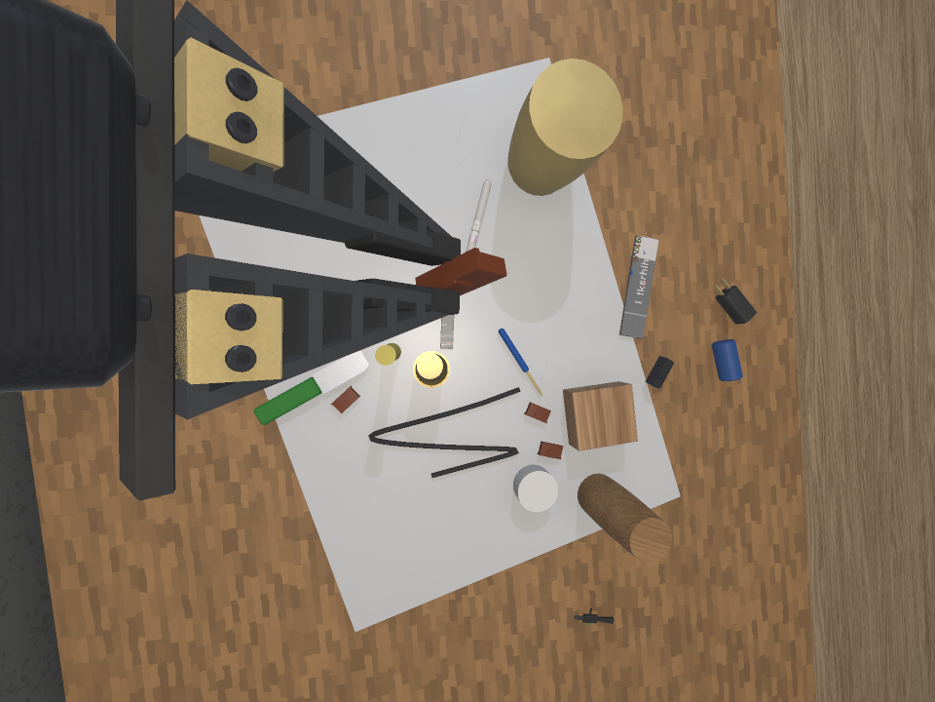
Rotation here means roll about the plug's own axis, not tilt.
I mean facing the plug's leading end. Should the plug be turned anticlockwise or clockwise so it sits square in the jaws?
Anticlockwise

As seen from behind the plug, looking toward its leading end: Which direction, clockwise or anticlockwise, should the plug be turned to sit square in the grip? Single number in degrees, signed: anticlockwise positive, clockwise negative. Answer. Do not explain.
-14

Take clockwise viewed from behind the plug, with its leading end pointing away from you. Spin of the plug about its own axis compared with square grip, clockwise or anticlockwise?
Anticlockwise
